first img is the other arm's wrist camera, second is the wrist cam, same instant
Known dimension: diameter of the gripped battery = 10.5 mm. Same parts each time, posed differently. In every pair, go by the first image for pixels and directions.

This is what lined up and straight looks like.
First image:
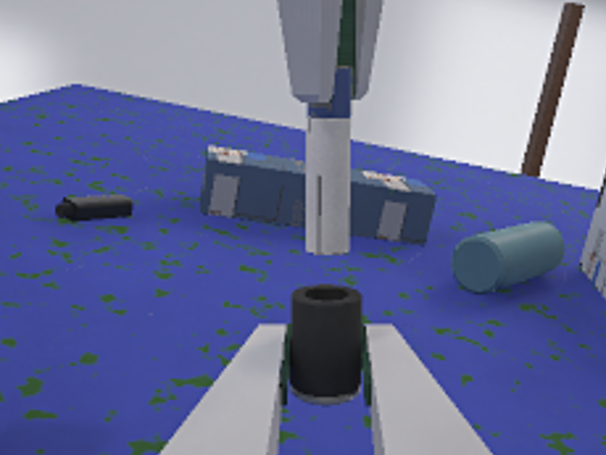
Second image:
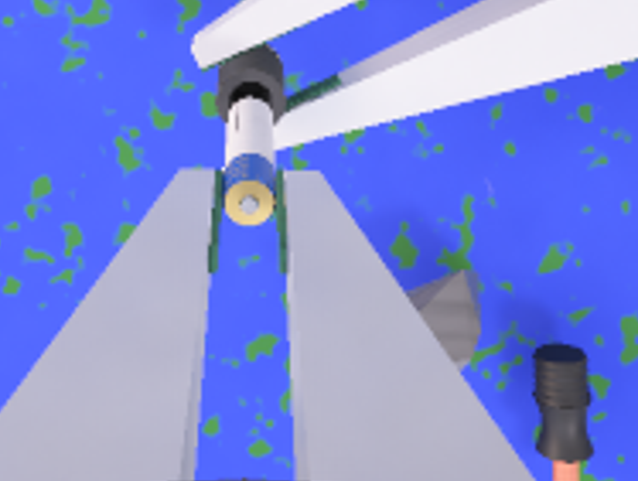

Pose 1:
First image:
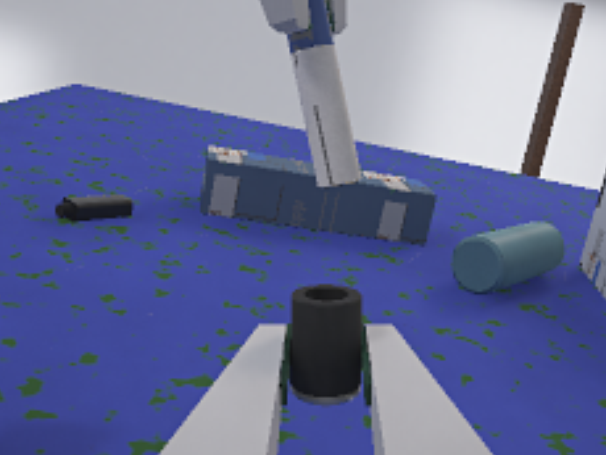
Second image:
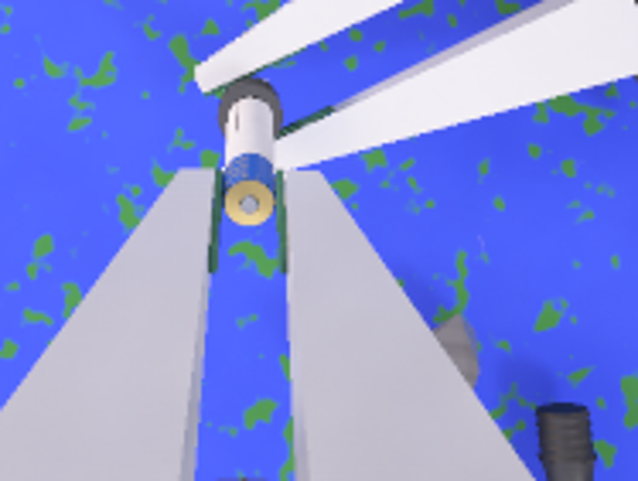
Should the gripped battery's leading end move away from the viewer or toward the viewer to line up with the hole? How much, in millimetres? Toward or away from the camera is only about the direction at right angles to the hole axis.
away, 1.2 mm
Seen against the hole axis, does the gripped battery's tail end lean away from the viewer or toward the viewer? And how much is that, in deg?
away, 6°
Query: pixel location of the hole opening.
(326, 293)
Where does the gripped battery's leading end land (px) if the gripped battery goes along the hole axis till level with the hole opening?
(338, 295)
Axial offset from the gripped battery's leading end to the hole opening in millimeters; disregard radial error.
27.1 mm

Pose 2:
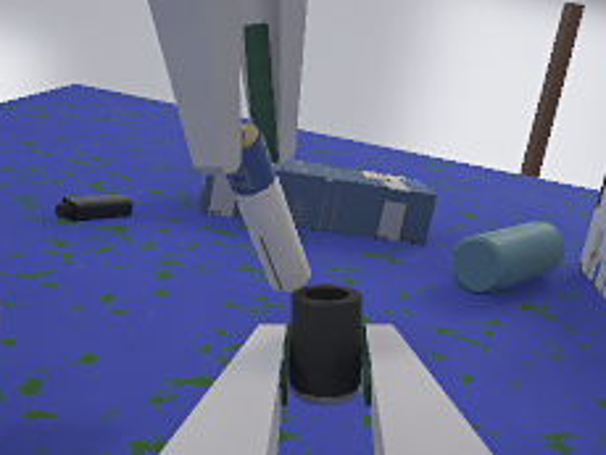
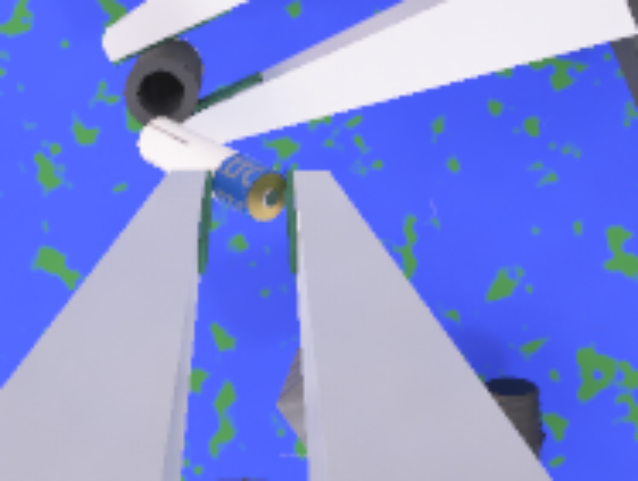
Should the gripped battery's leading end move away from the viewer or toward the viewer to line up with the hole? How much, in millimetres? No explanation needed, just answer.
toward, 4.8 mm
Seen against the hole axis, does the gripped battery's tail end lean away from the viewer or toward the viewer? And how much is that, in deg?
toward, 31°
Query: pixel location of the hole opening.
(326, 293)
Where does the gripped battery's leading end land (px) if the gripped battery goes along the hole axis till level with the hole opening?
(290, 288)
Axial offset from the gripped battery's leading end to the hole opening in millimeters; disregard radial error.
2.8 mm
